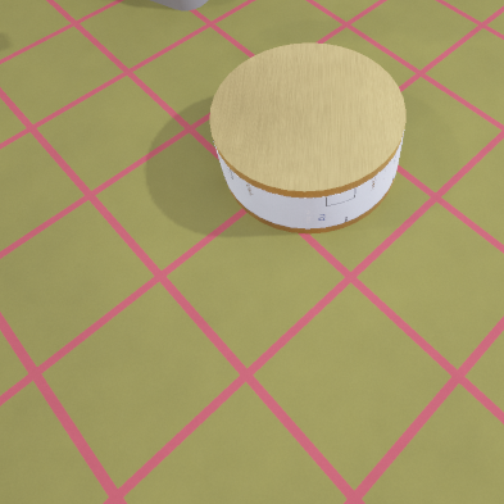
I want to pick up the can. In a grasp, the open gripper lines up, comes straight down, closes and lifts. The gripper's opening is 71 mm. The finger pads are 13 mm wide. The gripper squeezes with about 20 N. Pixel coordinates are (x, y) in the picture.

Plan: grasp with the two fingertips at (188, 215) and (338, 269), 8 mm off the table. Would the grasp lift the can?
No.
